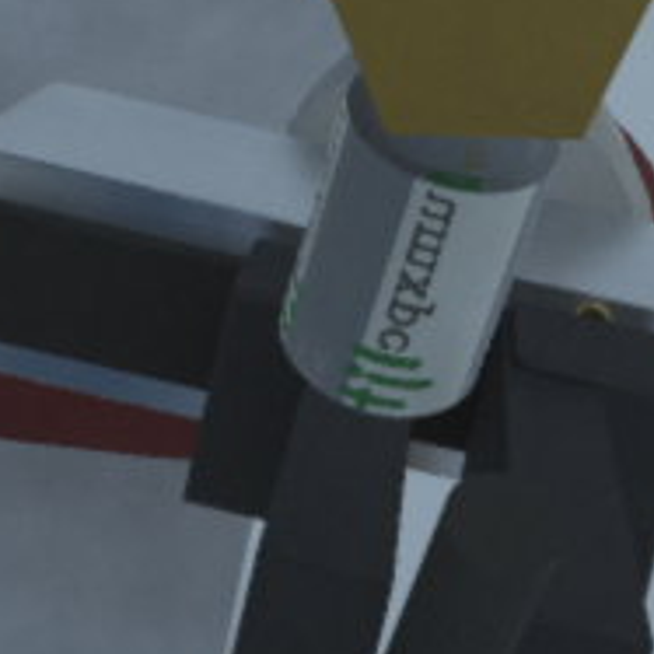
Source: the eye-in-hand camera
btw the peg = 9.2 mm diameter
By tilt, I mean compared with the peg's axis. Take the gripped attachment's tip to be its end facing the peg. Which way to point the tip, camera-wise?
Away from the camera.
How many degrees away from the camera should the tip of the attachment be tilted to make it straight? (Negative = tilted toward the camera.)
5°
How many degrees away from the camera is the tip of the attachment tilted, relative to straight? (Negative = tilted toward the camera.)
-5°
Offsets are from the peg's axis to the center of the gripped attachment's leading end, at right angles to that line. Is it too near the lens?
No
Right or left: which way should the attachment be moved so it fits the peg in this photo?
right
